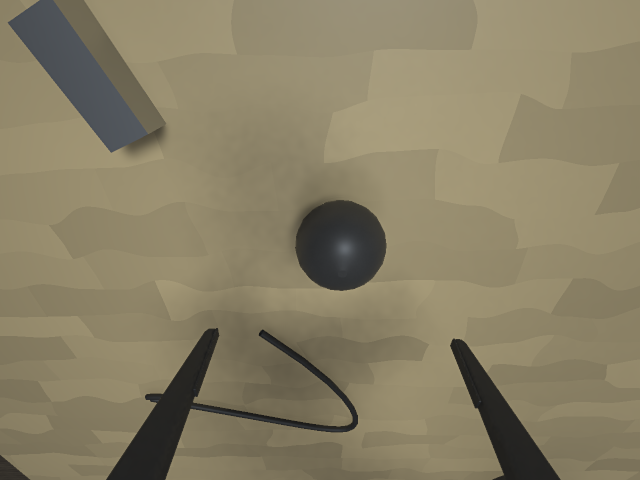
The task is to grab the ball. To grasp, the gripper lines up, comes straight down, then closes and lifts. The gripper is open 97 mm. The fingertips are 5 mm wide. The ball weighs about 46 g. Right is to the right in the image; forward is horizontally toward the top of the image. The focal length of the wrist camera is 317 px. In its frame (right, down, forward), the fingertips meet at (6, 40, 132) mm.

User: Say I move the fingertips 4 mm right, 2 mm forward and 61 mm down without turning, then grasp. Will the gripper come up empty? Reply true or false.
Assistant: false

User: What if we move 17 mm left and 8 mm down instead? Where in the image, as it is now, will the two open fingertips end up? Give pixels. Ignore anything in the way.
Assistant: (184, 316) and (405, 326)

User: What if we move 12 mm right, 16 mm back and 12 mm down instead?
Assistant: (257, 334) and (460, 342)
